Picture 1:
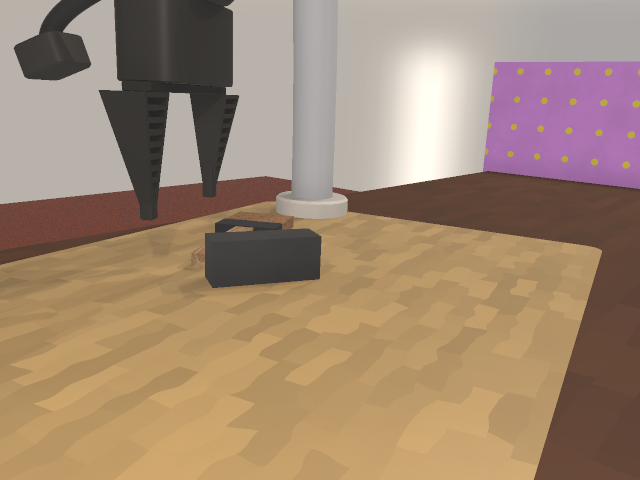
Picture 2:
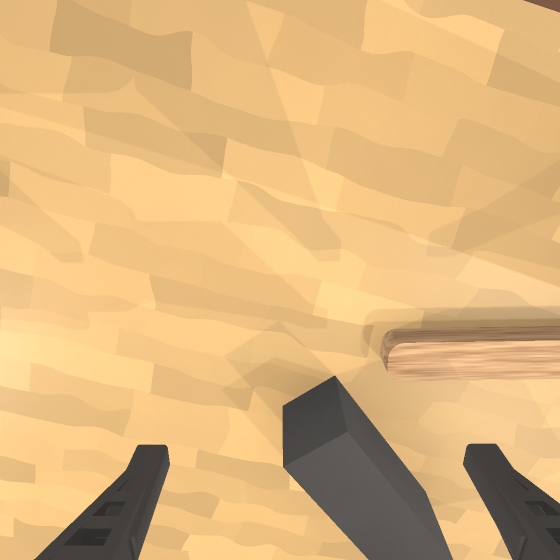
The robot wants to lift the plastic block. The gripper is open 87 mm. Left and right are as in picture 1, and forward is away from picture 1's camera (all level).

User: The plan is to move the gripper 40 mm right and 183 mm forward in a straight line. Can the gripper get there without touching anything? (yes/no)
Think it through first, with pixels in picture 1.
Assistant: Path of the gripper's tip: (182, 206) to (261, 175)
Height above the table: 57 mm to 57 mm
Nothing is in the way.
Answer: yes
